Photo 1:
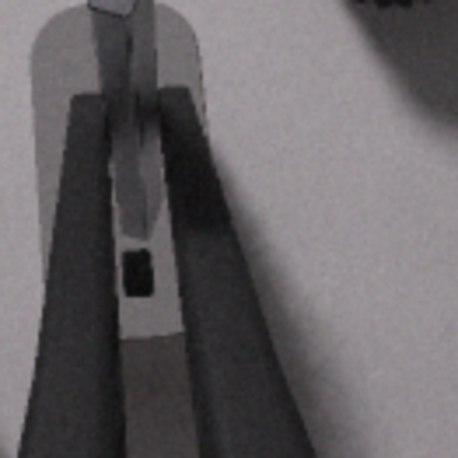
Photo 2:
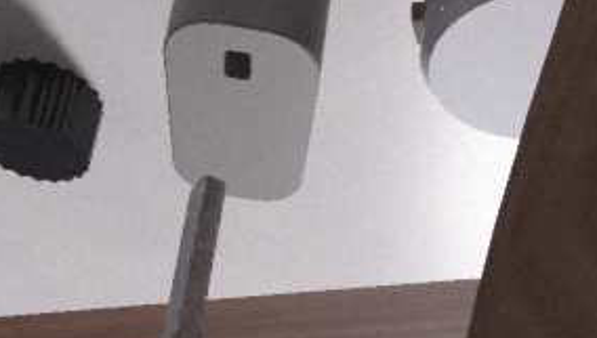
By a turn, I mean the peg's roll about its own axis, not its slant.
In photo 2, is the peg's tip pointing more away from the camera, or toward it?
Away
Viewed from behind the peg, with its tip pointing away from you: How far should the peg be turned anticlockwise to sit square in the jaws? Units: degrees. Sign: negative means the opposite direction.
+23
